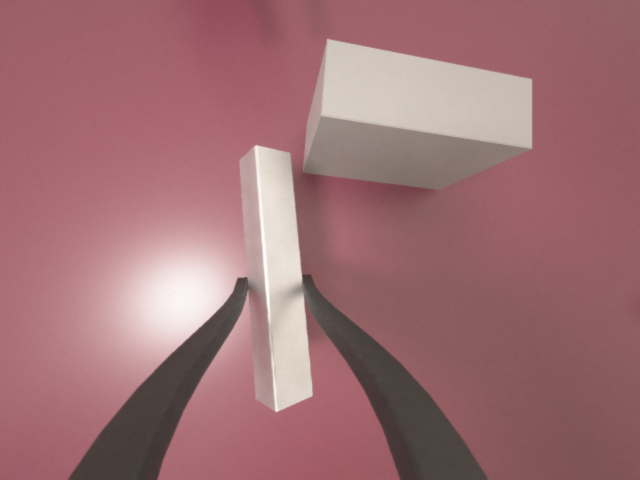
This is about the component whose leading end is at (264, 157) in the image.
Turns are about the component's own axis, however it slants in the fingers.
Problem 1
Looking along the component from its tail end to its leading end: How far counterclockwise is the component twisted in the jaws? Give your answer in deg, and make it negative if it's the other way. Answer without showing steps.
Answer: -30

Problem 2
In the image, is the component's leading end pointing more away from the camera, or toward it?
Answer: away

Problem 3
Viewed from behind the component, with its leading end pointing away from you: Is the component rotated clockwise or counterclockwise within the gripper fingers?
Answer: clockwise

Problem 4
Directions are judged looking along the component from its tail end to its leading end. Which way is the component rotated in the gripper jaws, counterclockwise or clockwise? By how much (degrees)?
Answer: clockwise, 30 degrees
